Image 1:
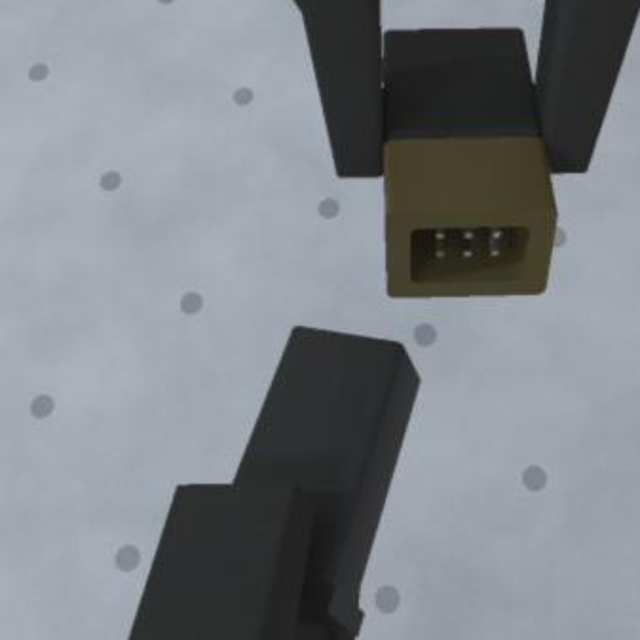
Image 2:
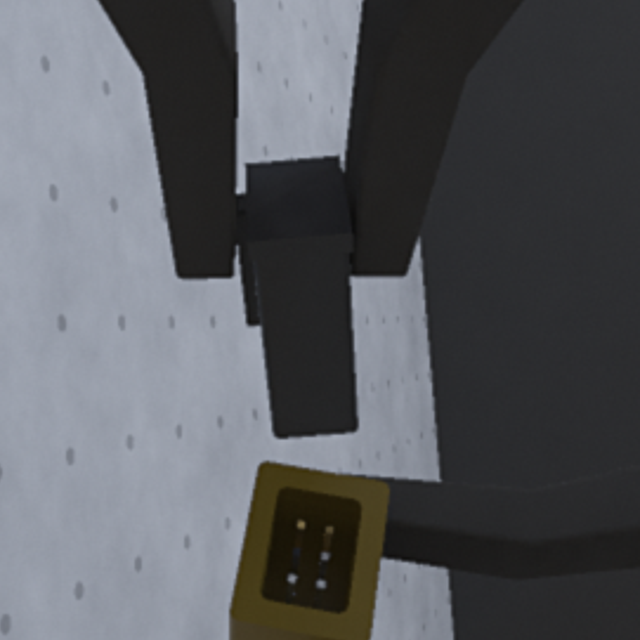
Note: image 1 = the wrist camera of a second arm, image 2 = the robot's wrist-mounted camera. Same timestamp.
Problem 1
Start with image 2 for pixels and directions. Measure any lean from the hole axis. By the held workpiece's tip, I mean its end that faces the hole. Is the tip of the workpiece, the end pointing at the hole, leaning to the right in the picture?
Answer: Yes
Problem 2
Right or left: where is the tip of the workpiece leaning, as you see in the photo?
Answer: right
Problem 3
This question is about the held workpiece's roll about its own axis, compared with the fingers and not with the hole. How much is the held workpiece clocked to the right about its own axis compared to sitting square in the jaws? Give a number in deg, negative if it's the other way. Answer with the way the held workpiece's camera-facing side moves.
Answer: -1
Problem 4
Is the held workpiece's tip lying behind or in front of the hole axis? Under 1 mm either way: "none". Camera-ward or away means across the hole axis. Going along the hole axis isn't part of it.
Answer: Behind
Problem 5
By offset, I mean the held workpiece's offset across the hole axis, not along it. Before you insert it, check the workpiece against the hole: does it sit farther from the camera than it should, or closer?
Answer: Farther
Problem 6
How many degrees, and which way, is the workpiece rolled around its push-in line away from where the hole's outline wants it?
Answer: 12° counterclockwise.
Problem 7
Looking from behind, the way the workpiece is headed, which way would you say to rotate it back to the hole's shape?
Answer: Clockwise.
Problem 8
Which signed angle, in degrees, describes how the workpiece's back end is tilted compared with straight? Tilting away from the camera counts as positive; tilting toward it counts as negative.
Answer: +18°
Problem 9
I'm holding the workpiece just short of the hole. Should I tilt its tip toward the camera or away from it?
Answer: Away from the camera.
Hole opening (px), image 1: (468, 255)
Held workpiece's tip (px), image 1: (358, 352)
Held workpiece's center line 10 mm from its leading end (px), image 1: (325, 448)
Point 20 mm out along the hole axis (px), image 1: (484, 425)
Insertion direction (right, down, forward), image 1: [-0.04, -0.70, 0.71]
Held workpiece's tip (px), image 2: (312, 397)
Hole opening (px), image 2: (312, 548)
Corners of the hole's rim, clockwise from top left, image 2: (278, 485), (363, 500), (347, 615), (257, 598)
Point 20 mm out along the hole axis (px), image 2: (327, 460)
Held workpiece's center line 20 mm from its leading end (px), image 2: (298, 233)
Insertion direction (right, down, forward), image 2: [-0.02, 0.58, 0.81]
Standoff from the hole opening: 10.1 mm
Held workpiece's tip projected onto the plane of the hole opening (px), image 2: (306, 443)
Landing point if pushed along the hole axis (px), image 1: (359, 272)
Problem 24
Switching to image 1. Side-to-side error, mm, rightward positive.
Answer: -11.8 mm
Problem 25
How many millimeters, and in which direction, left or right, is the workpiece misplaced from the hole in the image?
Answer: 11.8 mm, left
